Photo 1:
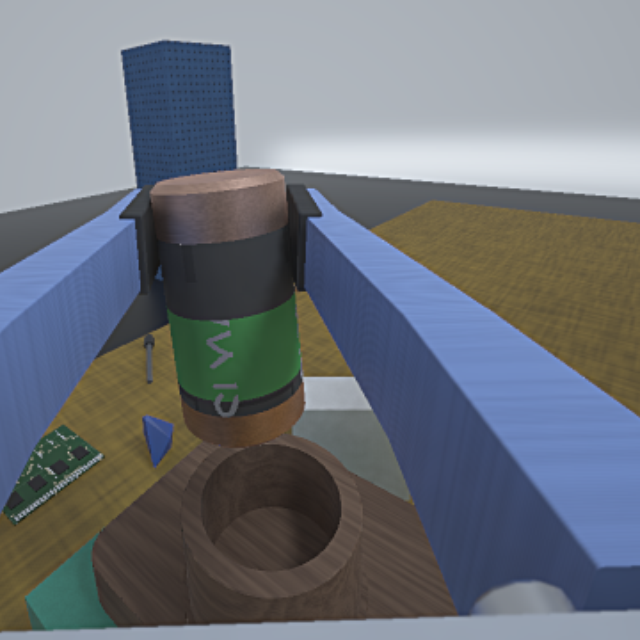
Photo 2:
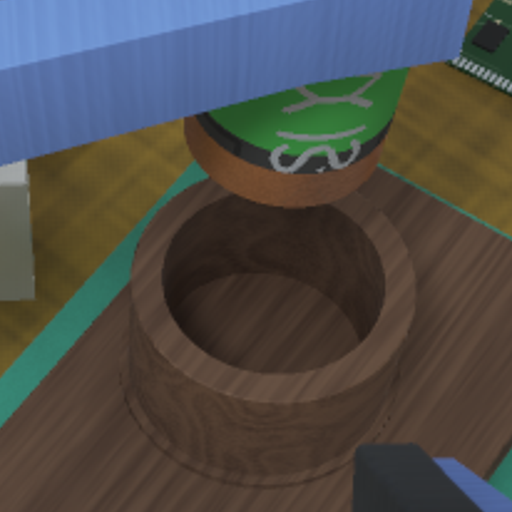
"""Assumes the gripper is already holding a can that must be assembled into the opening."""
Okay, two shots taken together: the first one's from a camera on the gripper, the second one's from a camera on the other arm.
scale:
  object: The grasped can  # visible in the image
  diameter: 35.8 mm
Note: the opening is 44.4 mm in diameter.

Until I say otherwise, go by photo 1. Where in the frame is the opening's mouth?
(270, 497)
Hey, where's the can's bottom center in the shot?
(244, 409)
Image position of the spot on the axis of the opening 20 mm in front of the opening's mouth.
(267, 445)
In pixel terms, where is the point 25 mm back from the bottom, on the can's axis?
(235, 330)
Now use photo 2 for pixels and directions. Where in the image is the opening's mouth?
(273, 279)
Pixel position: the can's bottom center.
(280, 138)
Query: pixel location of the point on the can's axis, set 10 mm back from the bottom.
(290, 97)
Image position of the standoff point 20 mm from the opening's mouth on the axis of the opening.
(284, 216)
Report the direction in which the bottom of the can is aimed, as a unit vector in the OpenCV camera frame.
[-0.06, 0.48, 0.88]
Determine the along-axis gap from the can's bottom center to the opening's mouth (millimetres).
34
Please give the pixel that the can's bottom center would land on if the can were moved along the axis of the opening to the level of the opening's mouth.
(262, 254)
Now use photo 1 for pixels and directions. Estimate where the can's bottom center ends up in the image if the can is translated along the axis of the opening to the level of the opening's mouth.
(250, 503)
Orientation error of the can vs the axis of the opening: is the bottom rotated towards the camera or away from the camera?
Towards
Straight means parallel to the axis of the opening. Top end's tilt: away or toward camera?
away
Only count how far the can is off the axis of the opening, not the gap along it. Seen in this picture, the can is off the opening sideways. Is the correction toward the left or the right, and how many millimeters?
Toward the right, 6 mm
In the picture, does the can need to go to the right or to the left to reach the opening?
It needs to go to the right.
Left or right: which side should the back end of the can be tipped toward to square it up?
Right
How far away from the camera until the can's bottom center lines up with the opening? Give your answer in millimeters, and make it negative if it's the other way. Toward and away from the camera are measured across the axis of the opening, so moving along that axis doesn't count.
1
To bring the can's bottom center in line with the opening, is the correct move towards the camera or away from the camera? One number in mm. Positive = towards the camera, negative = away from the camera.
-1
